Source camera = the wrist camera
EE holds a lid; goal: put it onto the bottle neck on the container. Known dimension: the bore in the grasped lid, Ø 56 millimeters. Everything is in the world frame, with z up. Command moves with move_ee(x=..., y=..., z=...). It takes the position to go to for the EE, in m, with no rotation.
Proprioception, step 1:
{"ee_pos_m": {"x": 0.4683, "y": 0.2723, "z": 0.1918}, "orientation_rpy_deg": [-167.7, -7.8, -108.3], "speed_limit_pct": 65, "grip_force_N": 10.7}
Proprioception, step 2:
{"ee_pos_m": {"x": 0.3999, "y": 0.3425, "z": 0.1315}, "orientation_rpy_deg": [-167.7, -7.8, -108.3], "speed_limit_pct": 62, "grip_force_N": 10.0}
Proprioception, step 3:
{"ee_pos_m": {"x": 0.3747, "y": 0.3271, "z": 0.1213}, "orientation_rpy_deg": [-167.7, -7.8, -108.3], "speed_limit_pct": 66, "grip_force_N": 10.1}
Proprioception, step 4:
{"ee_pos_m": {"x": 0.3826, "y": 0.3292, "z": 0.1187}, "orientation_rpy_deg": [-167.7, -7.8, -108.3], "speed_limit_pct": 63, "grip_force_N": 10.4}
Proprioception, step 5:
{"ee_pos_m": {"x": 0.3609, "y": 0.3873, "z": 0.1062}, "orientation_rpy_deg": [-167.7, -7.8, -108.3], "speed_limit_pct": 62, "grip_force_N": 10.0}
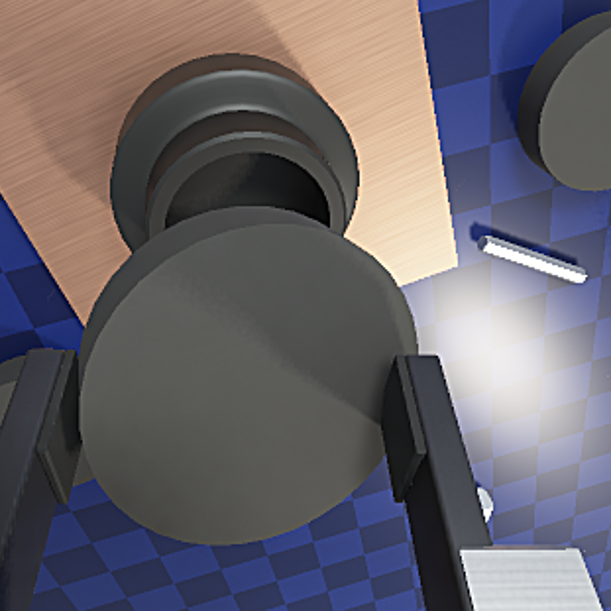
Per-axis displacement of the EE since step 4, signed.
{"x": -0.0217, "y": 0.0581, "z": -0.0125}
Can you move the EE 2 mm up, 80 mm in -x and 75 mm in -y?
move_ee(x=0.2809, y=0.3123, z=0.1082)
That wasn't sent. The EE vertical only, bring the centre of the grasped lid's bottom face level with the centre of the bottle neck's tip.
move_ee(x=0.3609, y=0.3873, z=0.0559)
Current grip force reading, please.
10.0 N
